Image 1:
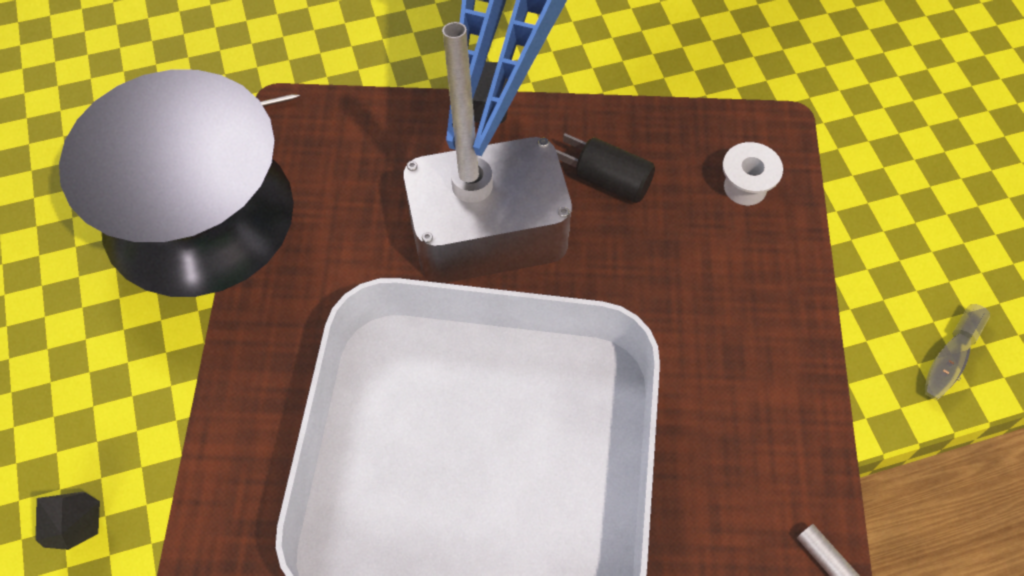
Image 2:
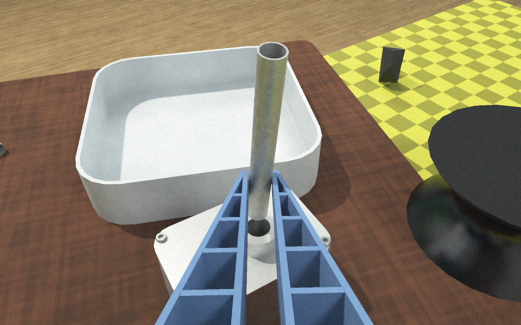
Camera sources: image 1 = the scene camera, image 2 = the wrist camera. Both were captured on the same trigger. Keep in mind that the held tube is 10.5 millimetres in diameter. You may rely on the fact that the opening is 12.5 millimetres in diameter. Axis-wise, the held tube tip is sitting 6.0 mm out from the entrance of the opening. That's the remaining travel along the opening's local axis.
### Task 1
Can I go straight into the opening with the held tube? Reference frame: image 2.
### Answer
Not yet. Swing the held tube's back end 4 degrees to the left and 7 degrees further from the camera, pivoting on its tip. Move the held tube 4.9 mm nearer to the camera. Then guide it straight in.
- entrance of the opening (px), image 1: x=471, y=173
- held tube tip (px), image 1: x=468, y=174
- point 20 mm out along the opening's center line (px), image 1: x=470, y=150
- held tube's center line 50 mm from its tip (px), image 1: x=461, y=103
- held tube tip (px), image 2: x=257, y=211
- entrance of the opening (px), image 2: x=258, y=226
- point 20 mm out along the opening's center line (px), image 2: x=257, y=200
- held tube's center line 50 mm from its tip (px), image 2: x=263, y=143
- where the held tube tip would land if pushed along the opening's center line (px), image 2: x=257, y=219
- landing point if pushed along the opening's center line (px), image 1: x=469, y=181

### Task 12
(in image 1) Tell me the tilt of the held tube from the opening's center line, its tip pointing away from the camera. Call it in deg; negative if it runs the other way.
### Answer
-8

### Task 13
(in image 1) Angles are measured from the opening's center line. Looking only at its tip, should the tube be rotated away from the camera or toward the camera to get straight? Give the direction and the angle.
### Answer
Away from the camera, 8°
